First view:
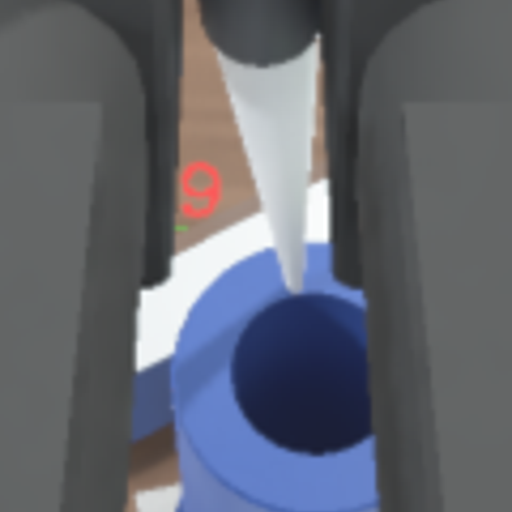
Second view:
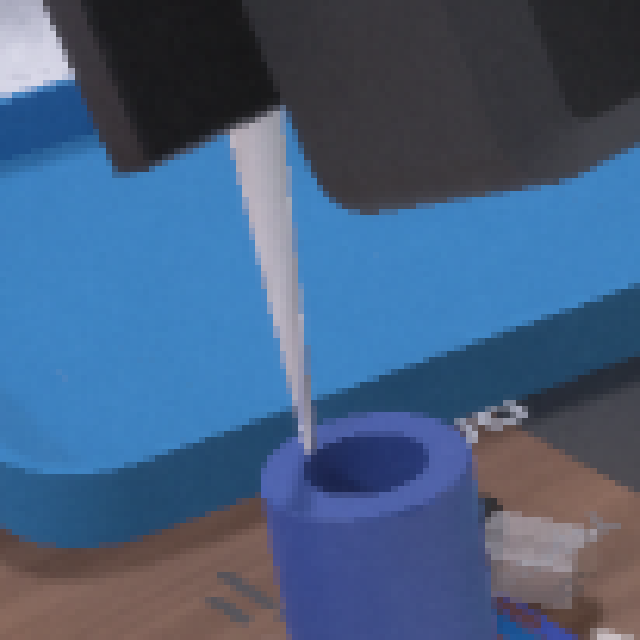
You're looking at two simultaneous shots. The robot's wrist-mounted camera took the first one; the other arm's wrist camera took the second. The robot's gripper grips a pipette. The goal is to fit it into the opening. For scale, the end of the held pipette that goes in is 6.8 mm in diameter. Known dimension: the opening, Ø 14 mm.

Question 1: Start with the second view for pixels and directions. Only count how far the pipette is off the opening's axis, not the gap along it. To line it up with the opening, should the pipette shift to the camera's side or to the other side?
the camera's side
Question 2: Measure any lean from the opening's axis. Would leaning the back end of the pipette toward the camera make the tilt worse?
Yes
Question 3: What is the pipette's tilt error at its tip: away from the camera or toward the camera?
The tip is off by 5° away from the camera.
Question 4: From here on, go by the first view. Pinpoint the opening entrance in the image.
[315, 372]
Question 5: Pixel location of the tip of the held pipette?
[295, 285]
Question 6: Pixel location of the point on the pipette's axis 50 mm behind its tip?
[265, 25]
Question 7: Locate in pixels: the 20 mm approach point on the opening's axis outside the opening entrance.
[322, 276]
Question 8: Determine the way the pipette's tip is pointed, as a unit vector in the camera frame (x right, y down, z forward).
[0.06, 0.49, 0.87]
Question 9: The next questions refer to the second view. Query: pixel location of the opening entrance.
[366, 464]
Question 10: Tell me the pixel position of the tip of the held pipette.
[310, 448]
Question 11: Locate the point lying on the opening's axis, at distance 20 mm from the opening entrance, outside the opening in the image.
[340, 305]
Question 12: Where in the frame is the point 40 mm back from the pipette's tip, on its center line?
[257, 139]
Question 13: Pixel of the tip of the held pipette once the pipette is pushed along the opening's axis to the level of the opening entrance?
[311, 450]
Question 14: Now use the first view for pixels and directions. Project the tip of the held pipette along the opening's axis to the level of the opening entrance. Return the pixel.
[294, 286]
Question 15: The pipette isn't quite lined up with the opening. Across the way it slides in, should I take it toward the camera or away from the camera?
toward
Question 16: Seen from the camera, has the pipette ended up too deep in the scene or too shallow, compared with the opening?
Too deep
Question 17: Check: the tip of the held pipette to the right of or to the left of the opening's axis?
left
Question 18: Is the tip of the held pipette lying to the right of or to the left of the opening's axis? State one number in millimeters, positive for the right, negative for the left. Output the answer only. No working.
-2.1
